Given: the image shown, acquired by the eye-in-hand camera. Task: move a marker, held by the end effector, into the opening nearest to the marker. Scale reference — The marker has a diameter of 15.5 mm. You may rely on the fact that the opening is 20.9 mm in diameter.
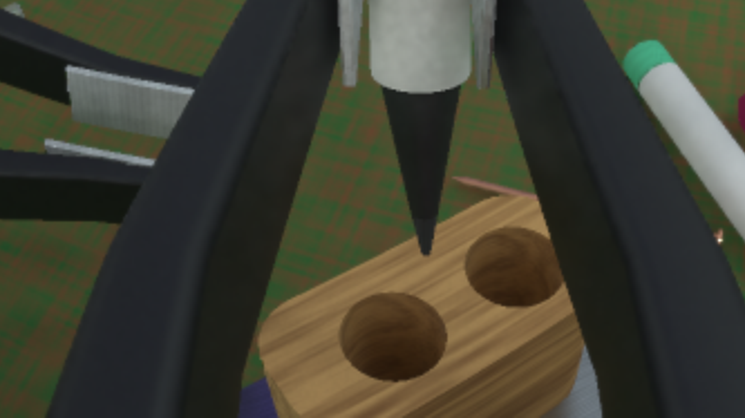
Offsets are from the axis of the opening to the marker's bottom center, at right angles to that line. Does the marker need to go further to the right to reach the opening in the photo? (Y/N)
N
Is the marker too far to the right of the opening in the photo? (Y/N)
Y
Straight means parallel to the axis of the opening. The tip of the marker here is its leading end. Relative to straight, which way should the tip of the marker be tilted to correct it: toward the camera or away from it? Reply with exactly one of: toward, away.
away
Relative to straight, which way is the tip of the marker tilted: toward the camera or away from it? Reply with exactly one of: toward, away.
toward
